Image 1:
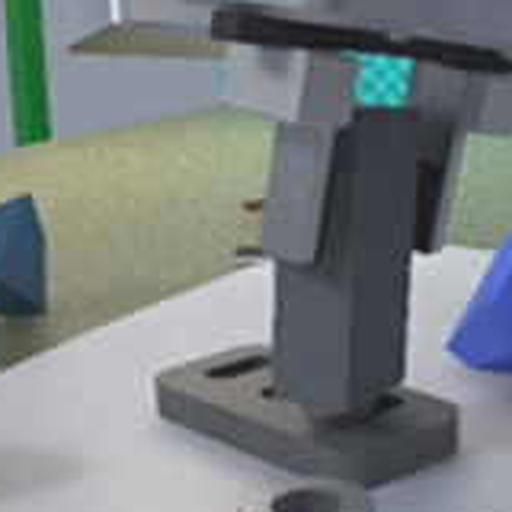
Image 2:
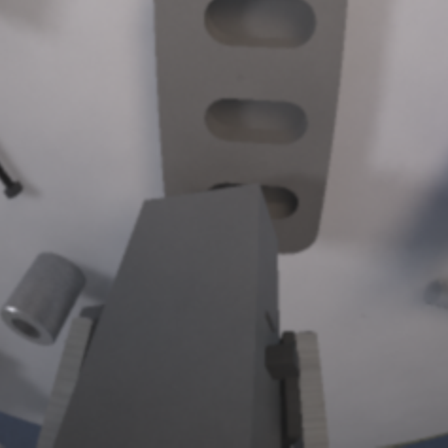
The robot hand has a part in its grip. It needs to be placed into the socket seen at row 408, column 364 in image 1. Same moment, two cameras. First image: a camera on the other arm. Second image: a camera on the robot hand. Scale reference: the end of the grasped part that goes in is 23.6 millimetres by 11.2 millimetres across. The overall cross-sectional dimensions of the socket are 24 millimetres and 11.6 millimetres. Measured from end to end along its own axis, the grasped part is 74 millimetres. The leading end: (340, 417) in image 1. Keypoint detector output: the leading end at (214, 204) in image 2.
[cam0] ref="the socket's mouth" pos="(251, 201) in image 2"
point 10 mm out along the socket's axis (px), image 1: (364, 370)
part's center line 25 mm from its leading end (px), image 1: (343, 316)
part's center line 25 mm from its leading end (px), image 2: (203, 276)
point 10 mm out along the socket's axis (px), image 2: (248, 227)
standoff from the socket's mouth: 0.7 mm
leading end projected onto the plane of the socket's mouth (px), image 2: (214, 202)
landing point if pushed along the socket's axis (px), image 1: (340, 419)

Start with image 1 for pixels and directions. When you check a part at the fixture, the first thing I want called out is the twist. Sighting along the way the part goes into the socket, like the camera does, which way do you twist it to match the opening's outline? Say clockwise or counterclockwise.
clockwise

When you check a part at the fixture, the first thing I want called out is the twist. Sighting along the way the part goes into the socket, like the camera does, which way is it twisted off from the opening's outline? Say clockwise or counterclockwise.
counterclockwise

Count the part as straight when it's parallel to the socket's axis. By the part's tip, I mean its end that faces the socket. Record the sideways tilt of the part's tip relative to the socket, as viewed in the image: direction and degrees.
Left, 2.7°

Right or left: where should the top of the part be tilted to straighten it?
left

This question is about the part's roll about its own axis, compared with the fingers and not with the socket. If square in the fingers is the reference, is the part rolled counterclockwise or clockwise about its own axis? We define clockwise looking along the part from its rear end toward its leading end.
counterclockwise

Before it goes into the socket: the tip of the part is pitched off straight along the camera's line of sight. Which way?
Toward the lens

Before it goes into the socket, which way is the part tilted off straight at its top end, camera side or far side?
Far side

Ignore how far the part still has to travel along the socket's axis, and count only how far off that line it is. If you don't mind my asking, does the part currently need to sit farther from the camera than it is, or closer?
farther

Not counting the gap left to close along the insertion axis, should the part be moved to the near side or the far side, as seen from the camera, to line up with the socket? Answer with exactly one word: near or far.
far
